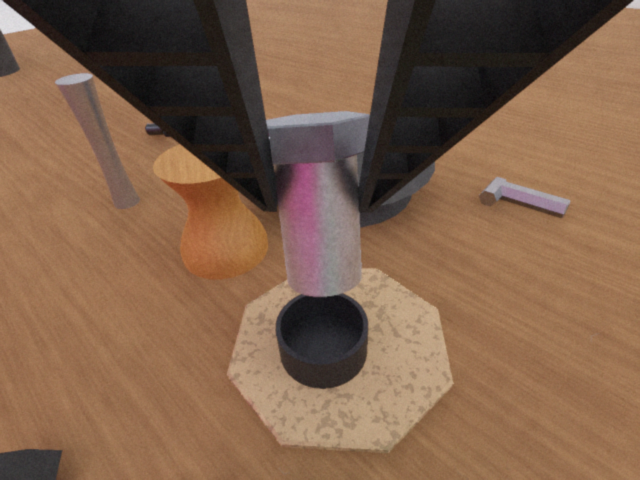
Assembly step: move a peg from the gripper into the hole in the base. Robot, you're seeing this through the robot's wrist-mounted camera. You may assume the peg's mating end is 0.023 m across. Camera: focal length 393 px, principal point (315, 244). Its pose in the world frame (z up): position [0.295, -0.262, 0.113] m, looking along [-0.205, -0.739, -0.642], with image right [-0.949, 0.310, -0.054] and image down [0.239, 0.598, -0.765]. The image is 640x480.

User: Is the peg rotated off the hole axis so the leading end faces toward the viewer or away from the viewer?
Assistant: toward
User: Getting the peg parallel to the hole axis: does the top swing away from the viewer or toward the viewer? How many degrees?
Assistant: 17° toward
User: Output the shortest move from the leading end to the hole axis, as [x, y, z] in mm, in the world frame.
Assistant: [2.1, 0.6, 0.0]
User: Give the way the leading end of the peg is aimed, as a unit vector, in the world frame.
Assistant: [0.06, 0.28, -0.96]
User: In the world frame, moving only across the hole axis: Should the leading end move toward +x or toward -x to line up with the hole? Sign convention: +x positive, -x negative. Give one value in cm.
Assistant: 0.2
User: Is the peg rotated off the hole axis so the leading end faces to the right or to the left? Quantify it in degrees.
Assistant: 1° right
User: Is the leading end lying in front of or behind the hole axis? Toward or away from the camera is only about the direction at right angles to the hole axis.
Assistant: behind
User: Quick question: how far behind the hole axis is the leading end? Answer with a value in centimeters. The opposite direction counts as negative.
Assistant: 0.1
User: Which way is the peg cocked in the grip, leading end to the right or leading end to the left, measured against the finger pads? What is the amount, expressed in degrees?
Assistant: 5° right
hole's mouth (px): (321, 323)
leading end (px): (324, 277)
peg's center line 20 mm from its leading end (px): (319, 216)
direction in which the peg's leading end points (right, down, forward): [0.08, 0.92, 0.39]
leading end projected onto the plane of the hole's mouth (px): (326, 320)
